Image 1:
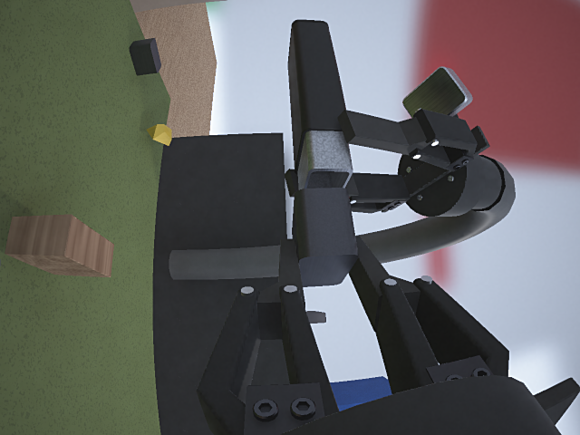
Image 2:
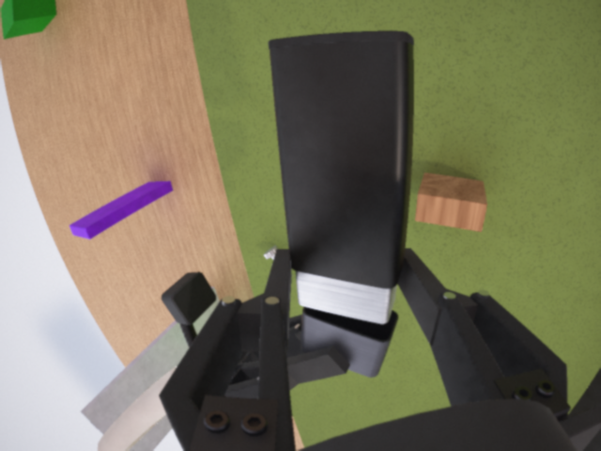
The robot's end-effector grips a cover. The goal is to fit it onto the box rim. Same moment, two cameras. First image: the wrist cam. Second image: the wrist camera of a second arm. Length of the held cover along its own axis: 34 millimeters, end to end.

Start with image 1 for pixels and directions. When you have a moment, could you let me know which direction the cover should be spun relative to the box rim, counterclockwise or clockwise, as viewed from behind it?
Clockwise

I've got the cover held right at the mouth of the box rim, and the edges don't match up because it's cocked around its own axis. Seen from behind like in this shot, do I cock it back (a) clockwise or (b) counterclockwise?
a

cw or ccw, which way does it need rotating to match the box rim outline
cw

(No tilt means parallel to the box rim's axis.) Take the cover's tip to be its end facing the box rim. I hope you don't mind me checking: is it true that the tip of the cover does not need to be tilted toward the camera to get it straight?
No

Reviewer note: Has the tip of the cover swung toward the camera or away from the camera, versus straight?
The tip has swung 6° away from the camera.

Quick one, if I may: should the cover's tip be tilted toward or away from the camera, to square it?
Toward

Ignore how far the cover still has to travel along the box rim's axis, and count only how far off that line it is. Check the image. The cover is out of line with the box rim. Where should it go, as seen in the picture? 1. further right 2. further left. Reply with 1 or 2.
1

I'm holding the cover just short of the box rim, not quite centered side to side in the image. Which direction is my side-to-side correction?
Rightward.

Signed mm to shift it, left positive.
-4.8 mm
